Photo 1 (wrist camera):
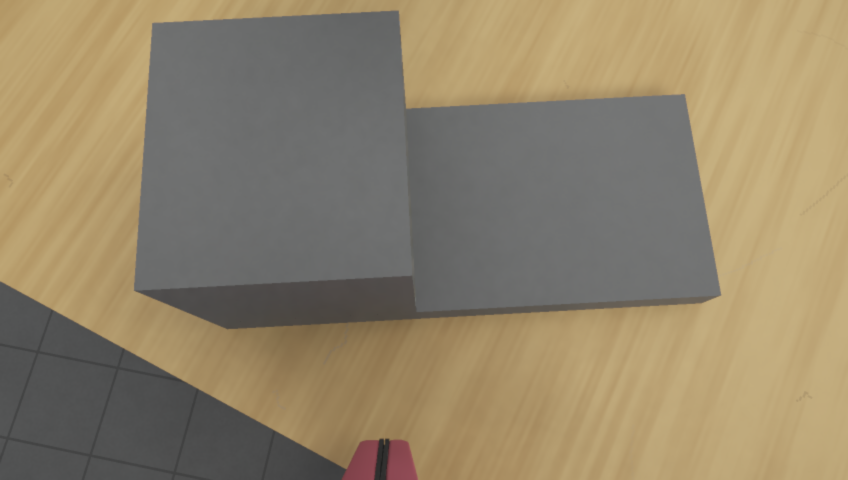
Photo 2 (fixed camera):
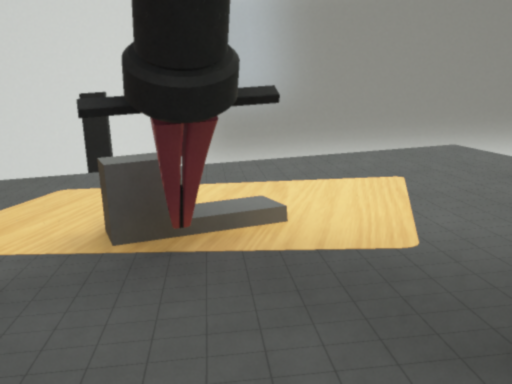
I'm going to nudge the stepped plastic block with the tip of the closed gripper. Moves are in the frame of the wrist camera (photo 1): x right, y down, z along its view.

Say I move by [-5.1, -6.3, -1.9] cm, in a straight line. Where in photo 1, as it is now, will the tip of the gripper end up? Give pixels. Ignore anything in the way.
[119, 161]

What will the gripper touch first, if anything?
The stepped plastic block

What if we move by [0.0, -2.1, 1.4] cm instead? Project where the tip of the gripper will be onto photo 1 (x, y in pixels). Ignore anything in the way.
[388, 345]
